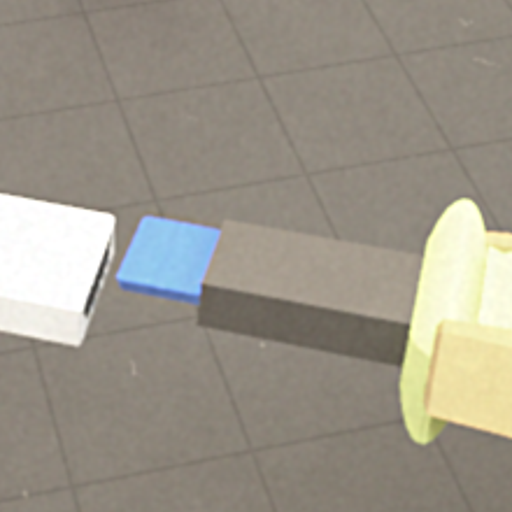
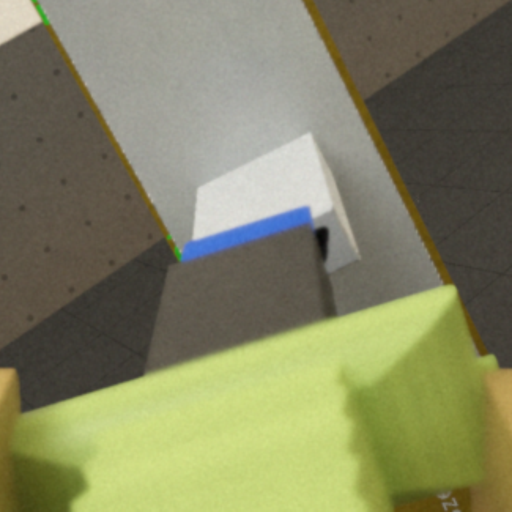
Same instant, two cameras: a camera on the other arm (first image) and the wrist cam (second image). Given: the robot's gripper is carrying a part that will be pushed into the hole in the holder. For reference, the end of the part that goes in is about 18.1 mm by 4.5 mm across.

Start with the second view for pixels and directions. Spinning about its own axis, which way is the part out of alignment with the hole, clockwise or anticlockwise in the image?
It's out clockwise.

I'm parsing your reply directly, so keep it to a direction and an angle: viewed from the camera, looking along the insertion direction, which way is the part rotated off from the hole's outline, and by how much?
clockwise 9°

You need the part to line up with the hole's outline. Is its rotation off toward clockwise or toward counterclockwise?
It's off toward clockwise.

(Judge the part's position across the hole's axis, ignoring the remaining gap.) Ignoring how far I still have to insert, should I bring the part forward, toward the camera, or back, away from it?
I should bring it back.

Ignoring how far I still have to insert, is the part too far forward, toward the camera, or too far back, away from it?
It's too far forward.

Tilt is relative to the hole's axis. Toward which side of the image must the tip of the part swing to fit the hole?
Left

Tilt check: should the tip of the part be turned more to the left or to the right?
left

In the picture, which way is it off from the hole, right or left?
left

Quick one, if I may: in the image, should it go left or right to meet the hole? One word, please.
right
